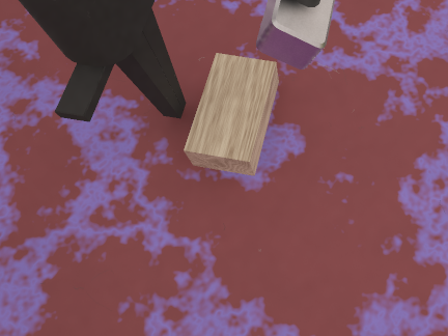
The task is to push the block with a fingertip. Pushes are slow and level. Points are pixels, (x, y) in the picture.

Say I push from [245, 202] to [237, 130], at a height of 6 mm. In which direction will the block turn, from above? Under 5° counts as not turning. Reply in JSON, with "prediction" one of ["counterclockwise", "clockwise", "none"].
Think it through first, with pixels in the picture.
In the picture, it goes mostly up.
The center of mass is at [235, 113]. Projected to the push's height, it's at [236, 117].
The push's line passes through the center of mass.
Pushing up, through the center of mass, slides it with almost no turn.
Answer: {"prediction": "none"}
